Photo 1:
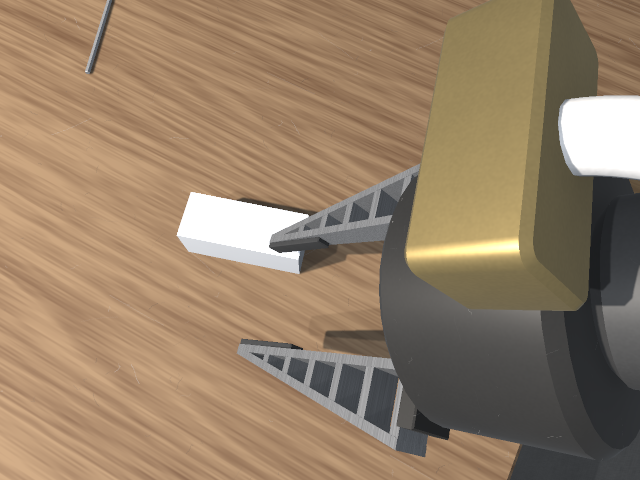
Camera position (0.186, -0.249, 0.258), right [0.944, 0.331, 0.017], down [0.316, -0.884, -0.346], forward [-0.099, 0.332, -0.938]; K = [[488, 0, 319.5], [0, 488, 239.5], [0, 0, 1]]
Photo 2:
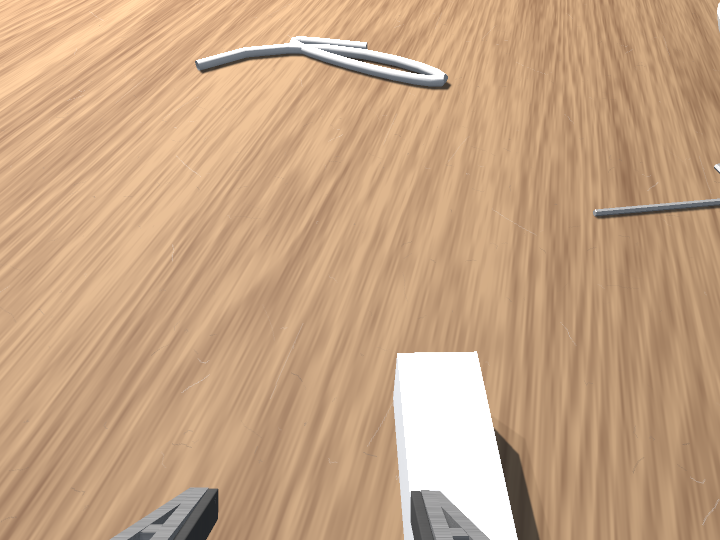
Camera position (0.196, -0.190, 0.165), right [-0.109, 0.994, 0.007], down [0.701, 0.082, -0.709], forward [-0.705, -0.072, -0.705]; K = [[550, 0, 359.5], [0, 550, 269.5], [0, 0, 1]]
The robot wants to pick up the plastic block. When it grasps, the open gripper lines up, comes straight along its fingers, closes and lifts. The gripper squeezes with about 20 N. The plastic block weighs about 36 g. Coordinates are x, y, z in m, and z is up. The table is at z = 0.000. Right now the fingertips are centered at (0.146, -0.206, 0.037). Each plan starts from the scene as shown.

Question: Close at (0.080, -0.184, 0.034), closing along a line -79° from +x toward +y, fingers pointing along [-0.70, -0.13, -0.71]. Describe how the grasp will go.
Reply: The fingers miss it, and close on air.

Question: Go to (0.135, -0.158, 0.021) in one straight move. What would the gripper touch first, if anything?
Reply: The plastic block

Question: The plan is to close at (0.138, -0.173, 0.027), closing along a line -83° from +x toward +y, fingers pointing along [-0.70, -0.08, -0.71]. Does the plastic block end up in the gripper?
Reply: Yes

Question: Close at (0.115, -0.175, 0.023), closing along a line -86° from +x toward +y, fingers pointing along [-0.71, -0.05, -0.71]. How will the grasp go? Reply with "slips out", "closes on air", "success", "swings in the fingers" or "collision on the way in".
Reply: success

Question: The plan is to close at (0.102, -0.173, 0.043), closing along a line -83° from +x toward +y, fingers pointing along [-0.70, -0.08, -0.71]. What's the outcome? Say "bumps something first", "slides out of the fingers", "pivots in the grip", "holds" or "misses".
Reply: misses

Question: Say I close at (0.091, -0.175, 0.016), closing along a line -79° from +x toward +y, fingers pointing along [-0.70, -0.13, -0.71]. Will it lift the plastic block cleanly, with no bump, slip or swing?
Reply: Yes.
